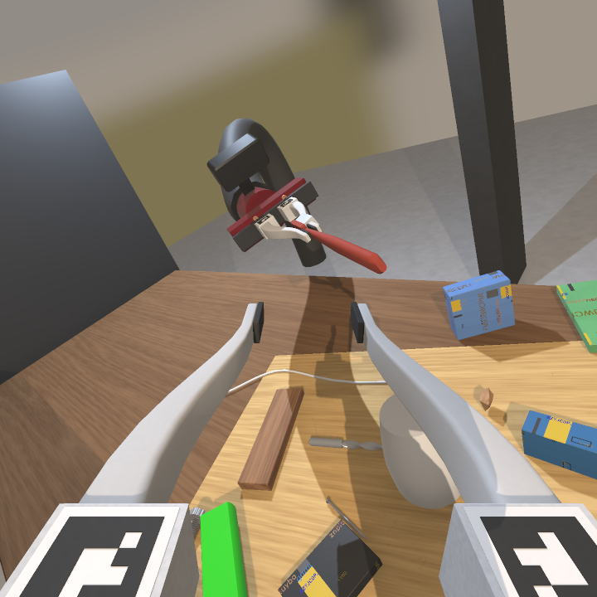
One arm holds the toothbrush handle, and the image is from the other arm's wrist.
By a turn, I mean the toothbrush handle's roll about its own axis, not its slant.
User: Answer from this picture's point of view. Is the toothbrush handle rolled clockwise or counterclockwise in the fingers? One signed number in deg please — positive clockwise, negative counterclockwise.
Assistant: -9

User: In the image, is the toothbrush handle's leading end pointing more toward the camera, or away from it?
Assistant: toward

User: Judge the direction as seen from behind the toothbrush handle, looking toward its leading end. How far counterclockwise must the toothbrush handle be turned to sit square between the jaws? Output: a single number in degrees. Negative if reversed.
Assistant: 9
